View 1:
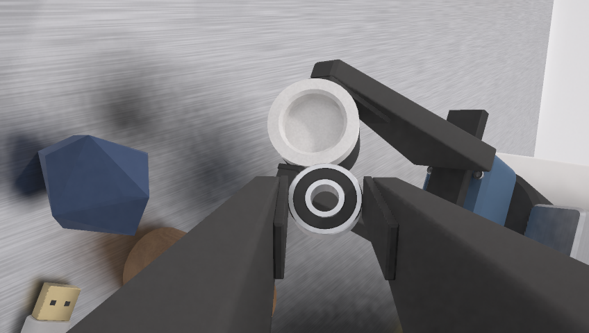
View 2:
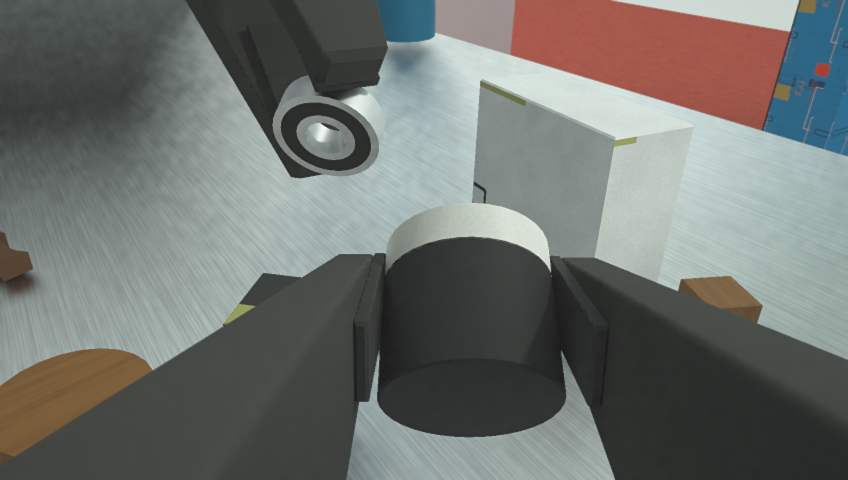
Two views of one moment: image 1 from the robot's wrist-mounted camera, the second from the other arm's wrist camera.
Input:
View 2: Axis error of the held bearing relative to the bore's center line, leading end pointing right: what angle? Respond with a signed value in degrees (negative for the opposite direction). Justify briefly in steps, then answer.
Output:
Leading end at [325, 138]
10 mm back along its center line: [339, 102]
If it were straight, that would be at [331, 102]
The difference has a component of 7.8 px right
At about 5.19 px/mm, that's 7.8 / 5.19 = 1.5 mm
Its back end leans asin(1.5 / 10) = 9° that way, so its leading end points left
Final answer: -9

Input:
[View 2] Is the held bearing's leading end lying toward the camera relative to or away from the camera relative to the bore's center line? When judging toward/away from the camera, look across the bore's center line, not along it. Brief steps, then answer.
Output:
View 2: leading end at [325, 138], bore at [466, 255]
View 1: leading end at [325, 204], bore at [312, 121]
Let g be the gap along the axis, d the offset away from view 2's camera, and s the offset to the right in view 2
s ≈ -27.3 mm
In view 2 it looks 22.3 mm out along the axis: 0.81 g - 0.58 d - 0.08 s = 22.3
In view 1 it looks -4.4 mm across the axis (right is positive): -0.83 d + 0.55 s = -4.4
Solving: g = 15.7 mm, d = -12.8 mm
Final answer: Toward
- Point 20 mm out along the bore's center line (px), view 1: [304, 99]
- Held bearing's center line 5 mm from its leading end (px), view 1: [324, 199]
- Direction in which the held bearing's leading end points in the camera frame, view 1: [0.11, 0.34, 0.93]
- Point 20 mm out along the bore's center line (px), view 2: [464, 177]
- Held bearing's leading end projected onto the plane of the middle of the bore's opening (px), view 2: [316, 203]
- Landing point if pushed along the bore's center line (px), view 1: [329, 211]
